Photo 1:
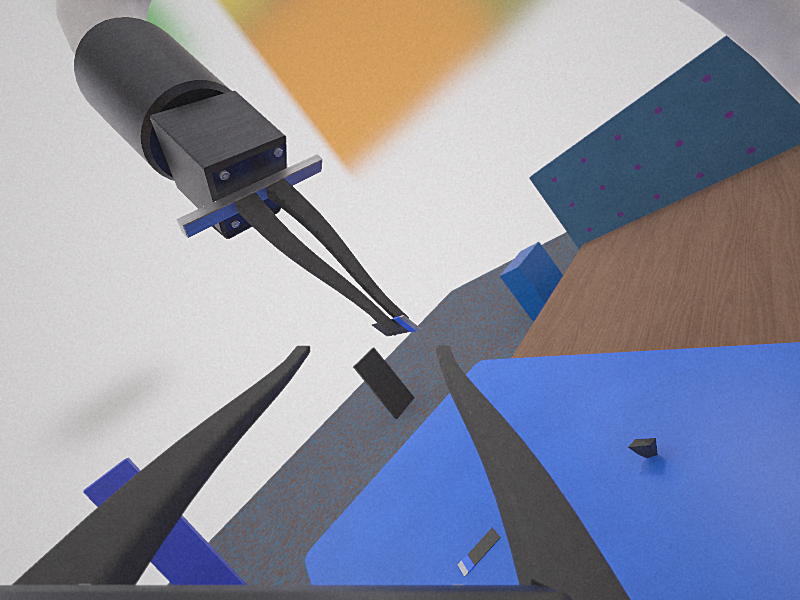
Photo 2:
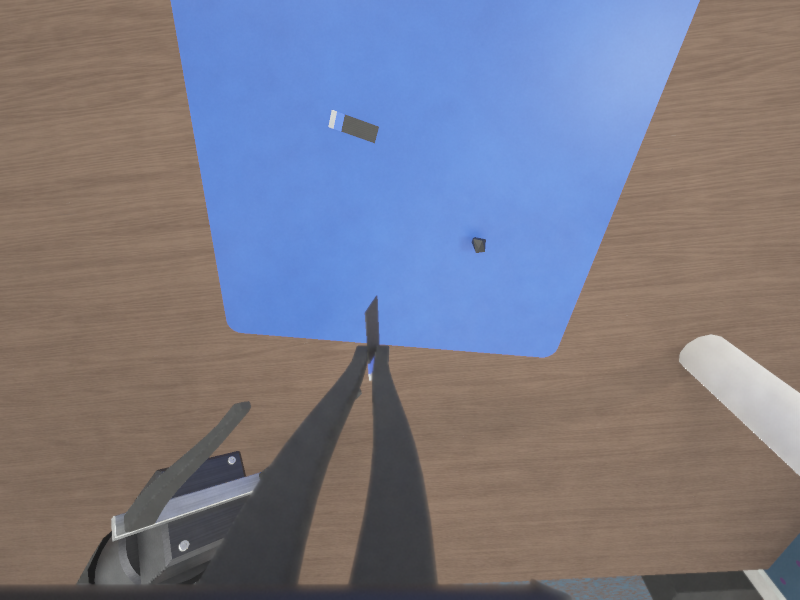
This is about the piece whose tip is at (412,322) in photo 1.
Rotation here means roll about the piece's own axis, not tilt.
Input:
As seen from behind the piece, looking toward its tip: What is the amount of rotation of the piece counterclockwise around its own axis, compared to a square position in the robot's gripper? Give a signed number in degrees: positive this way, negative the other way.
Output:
-17.7

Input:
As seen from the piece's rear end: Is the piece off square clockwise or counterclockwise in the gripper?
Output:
clockwise
